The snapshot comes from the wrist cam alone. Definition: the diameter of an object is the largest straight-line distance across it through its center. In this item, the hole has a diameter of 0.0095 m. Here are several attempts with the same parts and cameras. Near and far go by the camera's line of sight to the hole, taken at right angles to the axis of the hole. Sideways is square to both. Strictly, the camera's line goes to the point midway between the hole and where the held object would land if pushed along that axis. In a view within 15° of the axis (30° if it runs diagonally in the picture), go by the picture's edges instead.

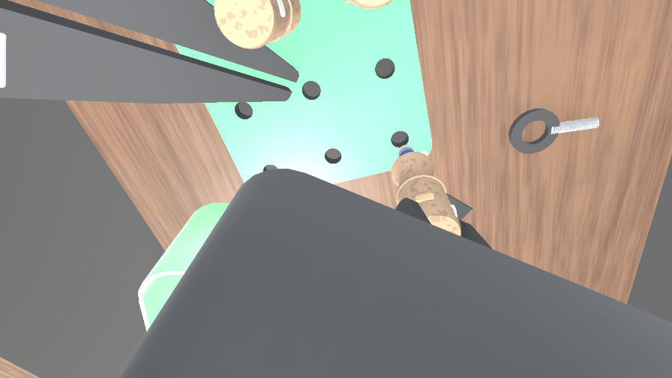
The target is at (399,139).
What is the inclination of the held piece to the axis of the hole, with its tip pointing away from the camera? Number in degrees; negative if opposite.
0.0
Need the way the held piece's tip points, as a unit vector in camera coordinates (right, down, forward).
[0.05, -0.51, 0.86]

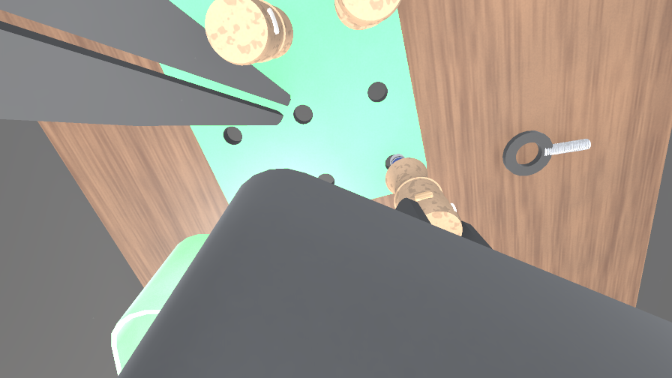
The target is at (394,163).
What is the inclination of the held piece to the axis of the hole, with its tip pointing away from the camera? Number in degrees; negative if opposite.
-1.0
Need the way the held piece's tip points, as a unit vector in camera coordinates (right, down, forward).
[-0.02, -0.43, 0.90]

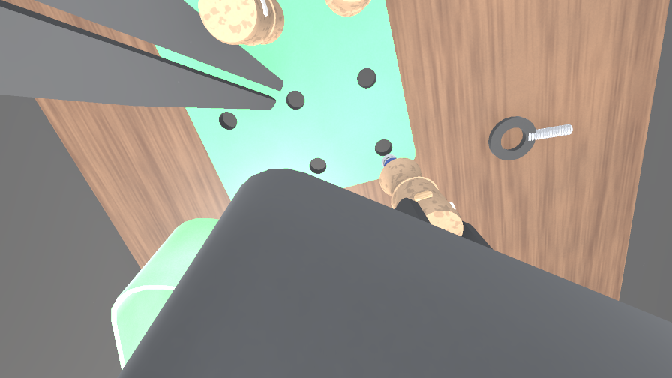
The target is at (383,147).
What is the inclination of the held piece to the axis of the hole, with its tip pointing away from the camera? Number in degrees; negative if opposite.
-2.4
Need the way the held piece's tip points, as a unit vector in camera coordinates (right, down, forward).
[-0.09, -0.43, 0.90]

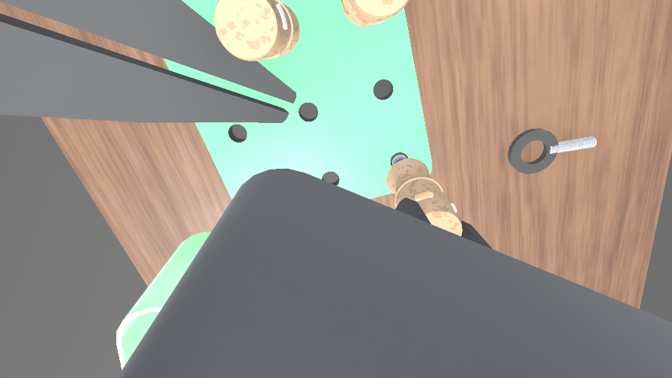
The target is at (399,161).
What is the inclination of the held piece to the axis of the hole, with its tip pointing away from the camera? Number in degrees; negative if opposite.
0.0
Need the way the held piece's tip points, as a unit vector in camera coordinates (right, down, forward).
[0.00, -0.42, 0.91]

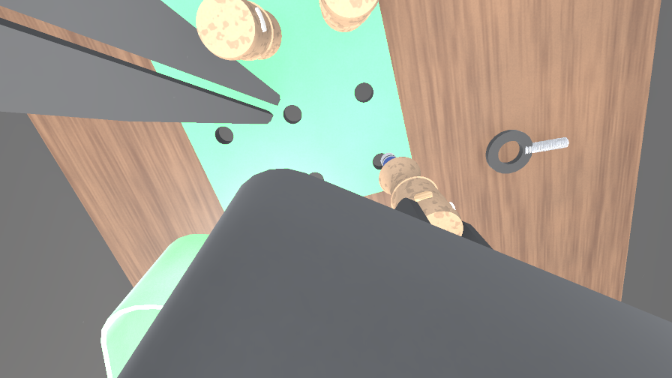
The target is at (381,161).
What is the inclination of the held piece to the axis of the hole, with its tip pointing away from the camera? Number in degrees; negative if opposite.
-5.1
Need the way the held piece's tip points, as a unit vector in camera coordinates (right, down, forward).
[-0.10, -0.44, 0.89]

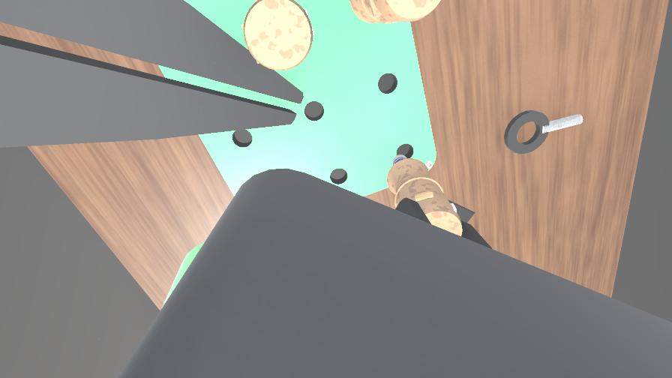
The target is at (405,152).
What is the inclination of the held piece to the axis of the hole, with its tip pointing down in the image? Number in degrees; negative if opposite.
2.5
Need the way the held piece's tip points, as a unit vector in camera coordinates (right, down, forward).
[0.00, -0.42, 0.91]

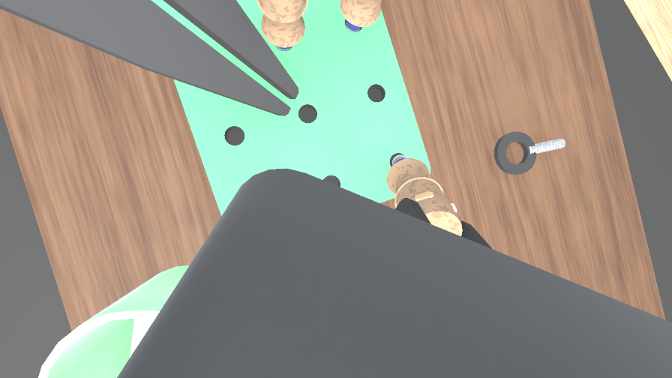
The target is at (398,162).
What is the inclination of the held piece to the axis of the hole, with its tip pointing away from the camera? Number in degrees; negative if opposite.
14.4
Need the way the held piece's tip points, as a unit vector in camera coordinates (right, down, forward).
[0.00, -0.42, 0.91]

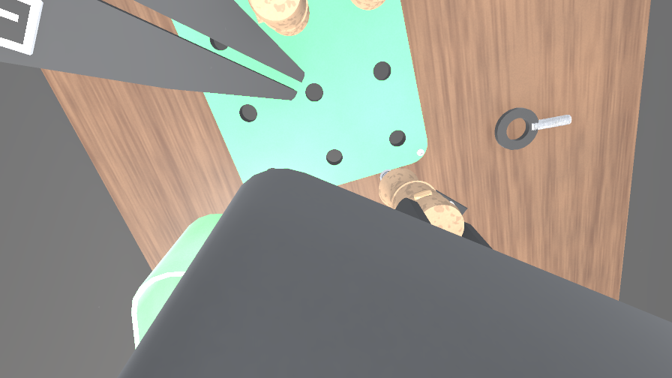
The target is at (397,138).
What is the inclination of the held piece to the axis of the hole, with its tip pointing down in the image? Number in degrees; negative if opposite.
4.5
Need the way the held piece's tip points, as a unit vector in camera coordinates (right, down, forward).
[-0.10, -0.29, 0.95]
